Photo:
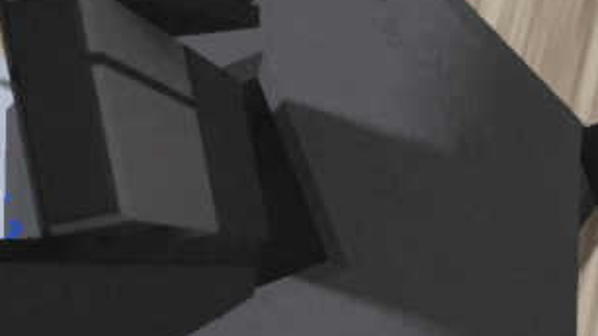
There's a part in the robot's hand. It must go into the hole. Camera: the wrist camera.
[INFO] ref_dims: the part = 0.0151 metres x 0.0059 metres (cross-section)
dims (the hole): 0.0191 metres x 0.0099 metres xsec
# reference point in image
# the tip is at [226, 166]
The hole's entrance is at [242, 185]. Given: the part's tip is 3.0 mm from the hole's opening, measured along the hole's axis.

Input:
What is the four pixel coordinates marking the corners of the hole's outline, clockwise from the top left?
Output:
[157, 111], [253, 73], [326, 259], [230, 297]

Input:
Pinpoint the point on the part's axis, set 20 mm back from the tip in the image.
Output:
[170, 146]

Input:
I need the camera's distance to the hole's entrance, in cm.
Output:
13.9 cm

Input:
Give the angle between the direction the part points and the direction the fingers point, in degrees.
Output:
29

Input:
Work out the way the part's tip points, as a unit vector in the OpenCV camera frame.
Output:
[0.01, 0.00, 1.00]

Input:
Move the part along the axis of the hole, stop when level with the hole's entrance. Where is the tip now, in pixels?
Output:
[233, 169]

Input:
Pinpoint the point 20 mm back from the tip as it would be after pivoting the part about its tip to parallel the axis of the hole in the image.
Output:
[171, 146]

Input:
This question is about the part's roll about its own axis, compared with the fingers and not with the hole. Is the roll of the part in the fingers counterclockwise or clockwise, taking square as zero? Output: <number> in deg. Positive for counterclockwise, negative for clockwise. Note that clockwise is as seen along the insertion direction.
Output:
11

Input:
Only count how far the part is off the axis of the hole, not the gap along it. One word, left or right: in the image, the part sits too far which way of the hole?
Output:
left

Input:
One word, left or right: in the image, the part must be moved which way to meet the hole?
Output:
right

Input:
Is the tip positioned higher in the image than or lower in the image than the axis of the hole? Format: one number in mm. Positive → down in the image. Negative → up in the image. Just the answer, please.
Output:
-1.6

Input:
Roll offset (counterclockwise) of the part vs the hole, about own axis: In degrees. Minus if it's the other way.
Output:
-10

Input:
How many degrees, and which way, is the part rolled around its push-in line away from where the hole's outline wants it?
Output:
10° clockwise.

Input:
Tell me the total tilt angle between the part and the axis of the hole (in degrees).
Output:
0
